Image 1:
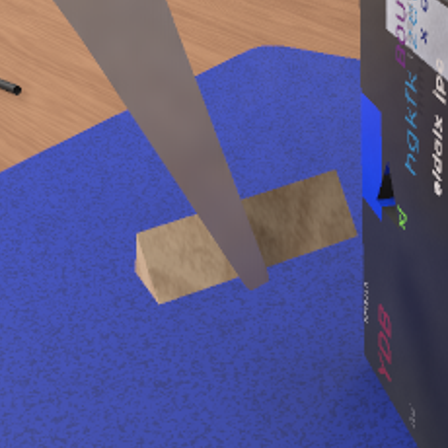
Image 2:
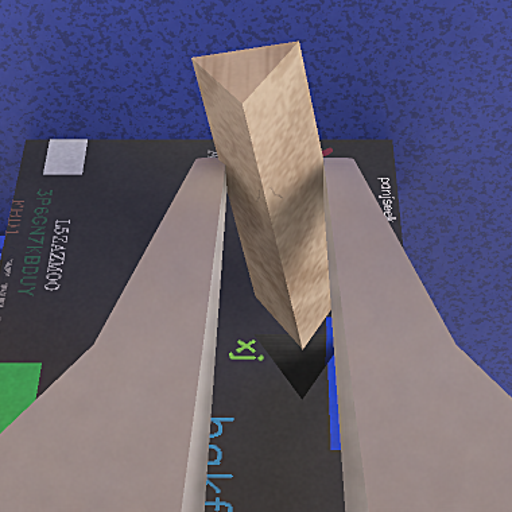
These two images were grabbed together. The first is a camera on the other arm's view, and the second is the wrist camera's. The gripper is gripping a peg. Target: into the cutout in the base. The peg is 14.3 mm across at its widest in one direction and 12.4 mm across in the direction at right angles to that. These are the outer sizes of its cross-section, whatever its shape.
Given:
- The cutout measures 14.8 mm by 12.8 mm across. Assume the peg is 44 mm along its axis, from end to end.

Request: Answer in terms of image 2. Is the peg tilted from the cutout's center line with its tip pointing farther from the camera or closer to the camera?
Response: Closer

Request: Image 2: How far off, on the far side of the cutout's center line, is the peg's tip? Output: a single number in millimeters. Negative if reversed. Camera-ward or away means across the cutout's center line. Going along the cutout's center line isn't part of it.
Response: 0

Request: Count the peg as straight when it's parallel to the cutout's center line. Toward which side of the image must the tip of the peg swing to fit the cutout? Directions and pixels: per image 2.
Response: Left

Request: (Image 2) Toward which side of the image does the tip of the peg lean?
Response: Right

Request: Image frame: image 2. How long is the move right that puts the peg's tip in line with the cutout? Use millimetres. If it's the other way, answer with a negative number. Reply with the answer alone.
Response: 0

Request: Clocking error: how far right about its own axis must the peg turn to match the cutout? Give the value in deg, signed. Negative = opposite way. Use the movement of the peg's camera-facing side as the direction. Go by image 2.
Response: 0

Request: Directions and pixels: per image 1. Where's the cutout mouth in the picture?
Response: [387, 196]

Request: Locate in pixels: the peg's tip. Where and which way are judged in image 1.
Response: [339, 204]

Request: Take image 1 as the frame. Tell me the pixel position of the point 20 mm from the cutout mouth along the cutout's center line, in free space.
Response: [295, 210]

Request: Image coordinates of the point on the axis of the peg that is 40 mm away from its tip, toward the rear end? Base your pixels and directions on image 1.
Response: [160, 264]

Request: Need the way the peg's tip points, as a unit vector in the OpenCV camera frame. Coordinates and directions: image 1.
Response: [0.91, -0.28, 0.32]

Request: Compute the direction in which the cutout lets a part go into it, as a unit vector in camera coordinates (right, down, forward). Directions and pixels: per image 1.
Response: [0.97, -0.14, 0.19]

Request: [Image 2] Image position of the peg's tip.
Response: [302, 309]

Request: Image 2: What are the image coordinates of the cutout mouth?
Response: [301, 355]

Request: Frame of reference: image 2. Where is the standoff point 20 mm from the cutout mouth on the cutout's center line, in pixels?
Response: [303, 266]

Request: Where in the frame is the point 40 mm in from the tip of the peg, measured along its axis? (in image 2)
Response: [249, 89]

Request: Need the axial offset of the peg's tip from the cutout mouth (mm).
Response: 11 mm

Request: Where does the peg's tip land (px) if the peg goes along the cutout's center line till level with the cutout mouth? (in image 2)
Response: [301, 354]

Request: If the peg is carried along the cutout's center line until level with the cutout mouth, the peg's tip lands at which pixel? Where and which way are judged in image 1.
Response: [387, 197]
